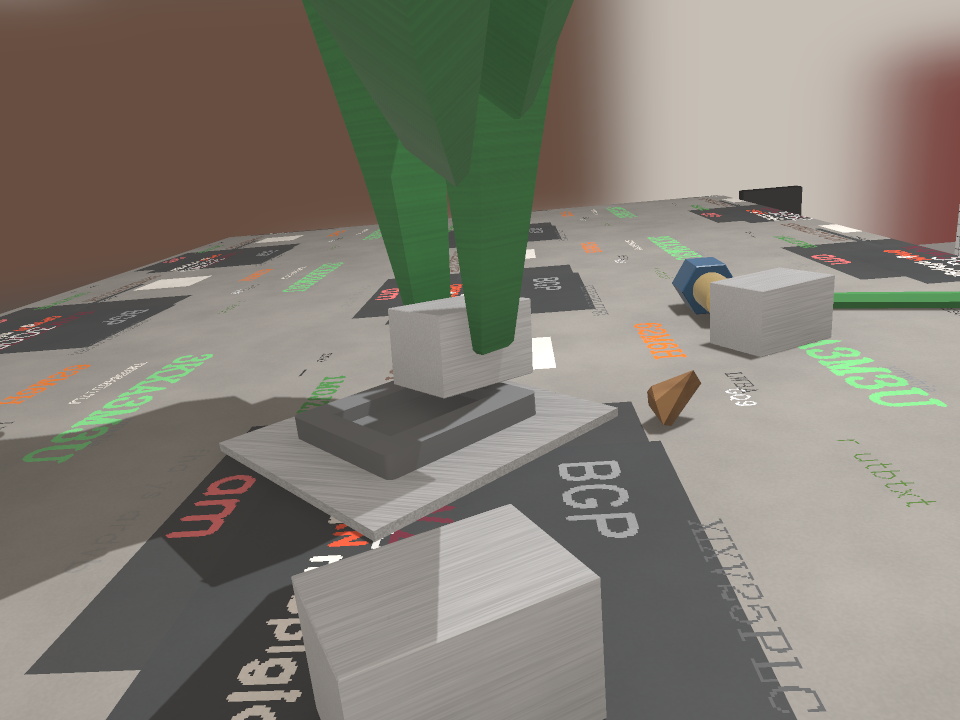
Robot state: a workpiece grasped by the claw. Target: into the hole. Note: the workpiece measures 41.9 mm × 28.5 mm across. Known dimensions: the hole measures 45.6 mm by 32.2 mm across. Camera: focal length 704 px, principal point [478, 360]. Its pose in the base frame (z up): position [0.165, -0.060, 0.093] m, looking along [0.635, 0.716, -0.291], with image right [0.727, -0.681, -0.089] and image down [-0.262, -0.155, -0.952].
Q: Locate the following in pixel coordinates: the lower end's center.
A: [464, 378]

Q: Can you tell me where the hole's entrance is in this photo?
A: [416, 403]

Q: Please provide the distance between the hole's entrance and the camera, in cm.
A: 24.1 cm

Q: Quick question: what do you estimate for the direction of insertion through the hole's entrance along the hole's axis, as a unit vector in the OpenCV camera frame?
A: [0.09, 0.95, 0.29]

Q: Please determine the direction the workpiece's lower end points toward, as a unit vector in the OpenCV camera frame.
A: [0.05, 0.97, 0.23]

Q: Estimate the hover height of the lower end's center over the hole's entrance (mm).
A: 1.9 mm

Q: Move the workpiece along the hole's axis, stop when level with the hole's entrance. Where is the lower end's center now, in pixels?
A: [464, 383]

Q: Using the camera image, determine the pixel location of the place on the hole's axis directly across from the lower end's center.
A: [415, 398]

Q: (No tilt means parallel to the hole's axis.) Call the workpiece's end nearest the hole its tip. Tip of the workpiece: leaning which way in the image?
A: Left

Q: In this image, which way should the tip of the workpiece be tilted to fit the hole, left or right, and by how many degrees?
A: Right, 2 degrees

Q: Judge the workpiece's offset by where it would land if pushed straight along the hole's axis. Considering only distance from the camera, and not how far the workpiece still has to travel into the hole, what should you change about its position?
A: Move it closer to the camera

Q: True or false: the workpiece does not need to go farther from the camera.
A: True

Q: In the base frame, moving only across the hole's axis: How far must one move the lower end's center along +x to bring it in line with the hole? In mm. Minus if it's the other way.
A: -23.2

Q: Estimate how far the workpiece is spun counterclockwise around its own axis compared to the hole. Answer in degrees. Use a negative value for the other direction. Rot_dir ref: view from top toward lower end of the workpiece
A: -1

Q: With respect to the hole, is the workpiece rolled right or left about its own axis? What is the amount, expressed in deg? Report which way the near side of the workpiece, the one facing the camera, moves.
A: Left, 1°

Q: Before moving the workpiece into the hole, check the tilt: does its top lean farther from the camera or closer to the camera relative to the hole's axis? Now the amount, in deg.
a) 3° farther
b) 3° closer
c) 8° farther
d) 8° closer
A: a

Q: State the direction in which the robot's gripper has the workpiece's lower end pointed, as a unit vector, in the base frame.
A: [-0.07, -0.02, -1.00]

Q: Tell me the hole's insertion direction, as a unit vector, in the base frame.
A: [0.00, 0.00, -1.00]

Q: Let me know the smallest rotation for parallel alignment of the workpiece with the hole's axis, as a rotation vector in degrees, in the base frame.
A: [1, -4, 0]
